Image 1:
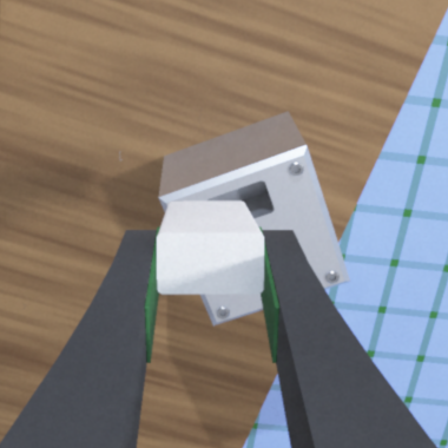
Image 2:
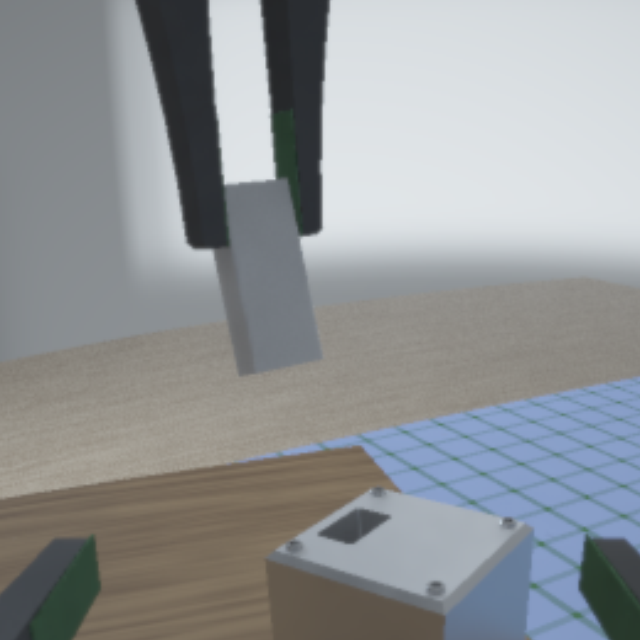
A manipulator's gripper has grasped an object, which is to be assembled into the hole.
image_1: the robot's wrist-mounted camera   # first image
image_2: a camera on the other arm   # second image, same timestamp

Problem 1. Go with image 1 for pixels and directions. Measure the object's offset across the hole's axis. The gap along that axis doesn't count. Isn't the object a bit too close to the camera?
Yes

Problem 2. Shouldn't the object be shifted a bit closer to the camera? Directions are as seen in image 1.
No

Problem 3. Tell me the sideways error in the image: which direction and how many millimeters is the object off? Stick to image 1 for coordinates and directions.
Left, 10.1 mm

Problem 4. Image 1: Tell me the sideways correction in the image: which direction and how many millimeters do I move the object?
Right, 10.1 mm

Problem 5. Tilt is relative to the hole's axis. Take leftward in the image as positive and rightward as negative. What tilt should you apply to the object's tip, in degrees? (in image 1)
-1.5°

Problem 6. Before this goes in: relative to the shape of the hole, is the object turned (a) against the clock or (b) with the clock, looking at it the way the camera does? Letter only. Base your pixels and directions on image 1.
b

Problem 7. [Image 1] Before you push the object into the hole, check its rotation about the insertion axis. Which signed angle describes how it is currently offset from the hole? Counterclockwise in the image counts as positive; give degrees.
-20.5°

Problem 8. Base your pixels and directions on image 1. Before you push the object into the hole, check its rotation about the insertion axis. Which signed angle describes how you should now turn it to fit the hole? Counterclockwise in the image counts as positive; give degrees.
+20.5°

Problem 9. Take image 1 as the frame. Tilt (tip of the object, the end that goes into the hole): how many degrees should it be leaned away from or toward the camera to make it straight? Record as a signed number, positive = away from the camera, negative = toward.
-14.8°

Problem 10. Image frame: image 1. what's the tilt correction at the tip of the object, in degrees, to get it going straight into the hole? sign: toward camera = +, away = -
+14.8°

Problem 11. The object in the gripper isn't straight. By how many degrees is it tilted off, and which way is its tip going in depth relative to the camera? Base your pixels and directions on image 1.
14.8°, tip away from the camera
